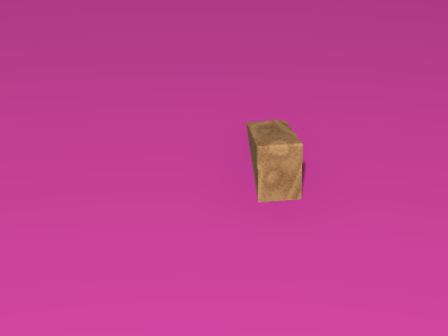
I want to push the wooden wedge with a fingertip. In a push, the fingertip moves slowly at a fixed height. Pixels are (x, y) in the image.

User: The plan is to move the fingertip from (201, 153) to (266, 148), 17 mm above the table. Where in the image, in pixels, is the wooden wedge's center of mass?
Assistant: (274, 153)

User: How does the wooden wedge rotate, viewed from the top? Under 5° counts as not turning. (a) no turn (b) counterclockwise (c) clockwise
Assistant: a
